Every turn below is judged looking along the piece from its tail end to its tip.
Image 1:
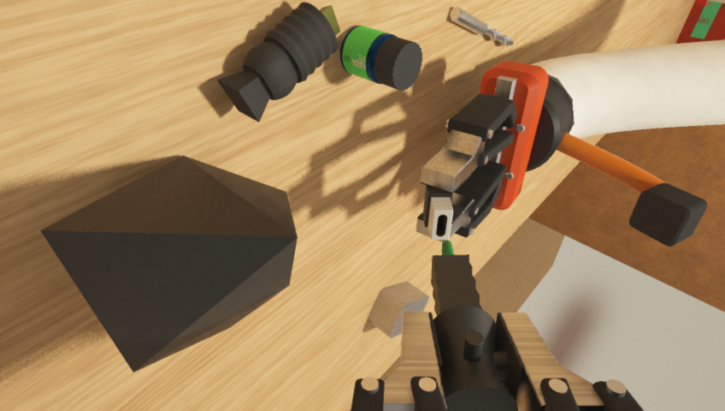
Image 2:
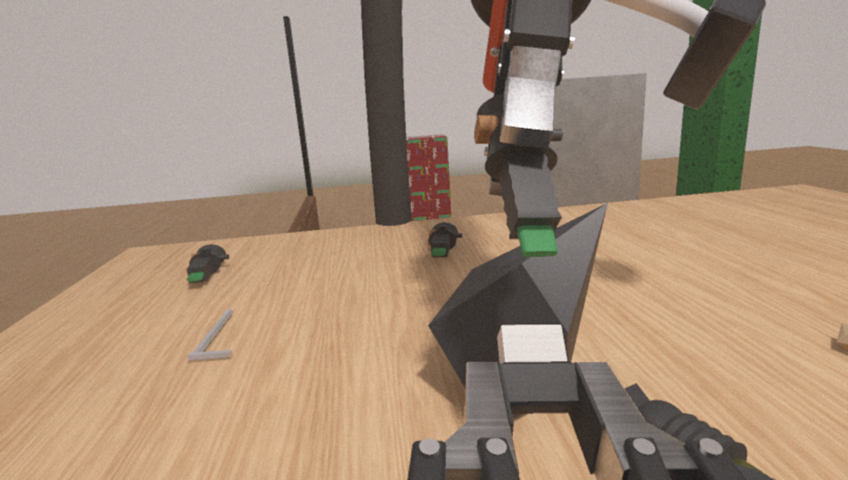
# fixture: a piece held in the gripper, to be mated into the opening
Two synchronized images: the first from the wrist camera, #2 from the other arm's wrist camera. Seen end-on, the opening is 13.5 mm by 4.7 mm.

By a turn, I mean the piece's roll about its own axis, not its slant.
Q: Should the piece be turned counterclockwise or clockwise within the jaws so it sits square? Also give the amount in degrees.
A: 4° clockwise
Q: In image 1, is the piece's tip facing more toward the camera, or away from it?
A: away
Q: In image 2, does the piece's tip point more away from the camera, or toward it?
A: toward
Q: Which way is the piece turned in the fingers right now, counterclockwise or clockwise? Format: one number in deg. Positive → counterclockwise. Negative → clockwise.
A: +4
